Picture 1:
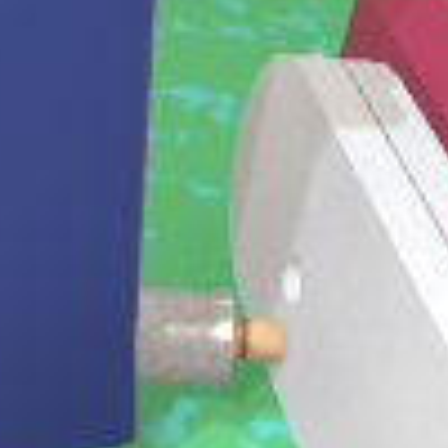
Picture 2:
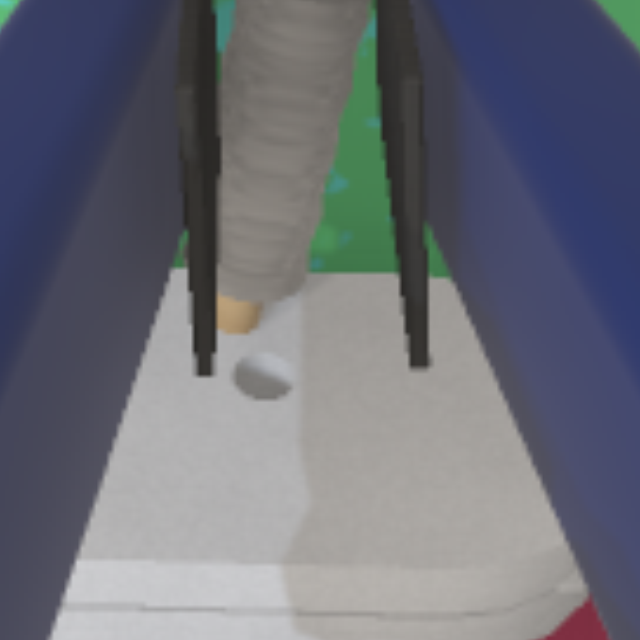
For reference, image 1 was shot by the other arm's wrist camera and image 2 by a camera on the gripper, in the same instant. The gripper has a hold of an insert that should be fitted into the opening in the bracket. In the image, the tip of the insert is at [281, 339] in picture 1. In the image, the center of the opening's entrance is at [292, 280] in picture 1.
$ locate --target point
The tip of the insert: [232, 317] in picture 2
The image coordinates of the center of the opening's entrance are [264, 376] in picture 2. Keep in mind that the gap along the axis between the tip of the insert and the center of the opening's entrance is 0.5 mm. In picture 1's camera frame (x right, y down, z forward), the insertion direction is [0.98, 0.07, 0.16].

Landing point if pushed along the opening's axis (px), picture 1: [285, 340]
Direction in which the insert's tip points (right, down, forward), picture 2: [-0.14, 0.86, 0.49]
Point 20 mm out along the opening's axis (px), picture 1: [116, 269]
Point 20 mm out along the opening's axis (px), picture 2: [276, 197]
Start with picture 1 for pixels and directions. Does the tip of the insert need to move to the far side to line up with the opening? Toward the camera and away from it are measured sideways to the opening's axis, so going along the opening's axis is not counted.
No
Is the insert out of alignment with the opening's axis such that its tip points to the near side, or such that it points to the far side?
Near side
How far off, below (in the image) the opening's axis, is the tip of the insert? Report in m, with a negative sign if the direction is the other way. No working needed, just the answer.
+0.007
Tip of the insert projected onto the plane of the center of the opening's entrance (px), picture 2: [232, 322]
